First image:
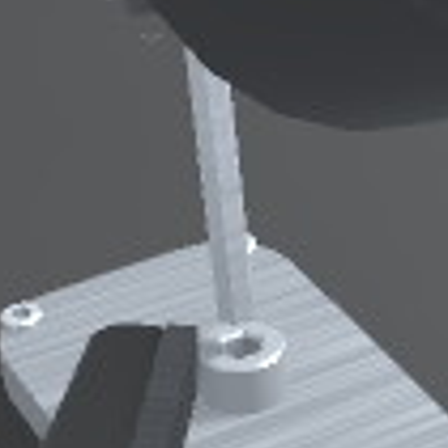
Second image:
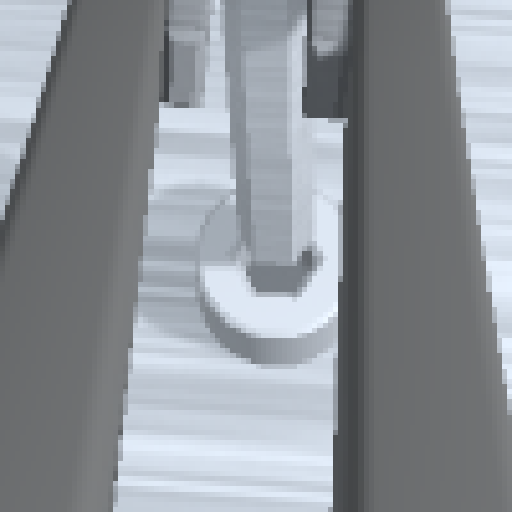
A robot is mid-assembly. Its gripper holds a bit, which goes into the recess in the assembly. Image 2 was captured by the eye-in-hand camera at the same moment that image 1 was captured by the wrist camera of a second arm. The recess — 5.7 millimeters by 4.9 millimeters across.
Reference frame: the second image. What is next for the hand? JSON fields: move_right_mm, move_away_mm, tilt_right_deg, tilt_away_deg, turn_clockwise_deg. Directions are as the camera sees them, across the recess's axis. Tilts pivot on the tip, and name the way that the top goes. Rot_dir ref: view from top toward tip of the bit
{"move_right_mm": 0.0, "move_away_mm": -0.1, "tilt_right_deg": 0, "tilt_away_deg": 0, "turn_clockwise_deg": 0}

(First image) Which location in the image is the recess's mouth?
[240, 344]

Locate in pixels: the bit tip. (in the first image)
[237, 316]

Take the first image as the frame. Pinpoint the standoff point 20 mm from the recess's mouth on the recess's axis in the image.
[226, 218]

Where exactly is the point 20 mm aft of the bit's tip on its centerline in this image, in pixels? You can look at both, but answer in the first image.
[222, 188]

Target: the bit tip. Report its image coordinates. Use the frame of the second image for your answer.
[275, 234]

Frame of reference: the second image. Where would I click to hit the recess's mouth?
[276, 255]

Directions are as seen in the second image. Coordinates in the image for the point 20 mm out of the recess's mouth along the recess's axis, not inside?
[274, 158]

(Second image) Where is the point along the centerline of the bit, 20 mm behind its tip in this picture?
[272, 132]

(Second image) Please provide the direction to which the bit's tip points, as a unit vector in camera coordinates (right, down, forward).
[0.05, 0.51, 0.86]

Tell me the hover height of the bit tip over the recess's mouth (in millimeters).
4.6

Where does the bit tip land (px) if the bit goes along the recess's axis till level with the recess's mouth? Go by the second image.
[276, 255]

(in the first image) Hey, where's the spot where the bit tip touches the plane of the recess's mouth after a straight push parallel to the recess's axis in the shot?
[240, 344]

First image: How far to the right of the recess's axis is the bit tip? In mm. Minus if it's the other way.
0.0
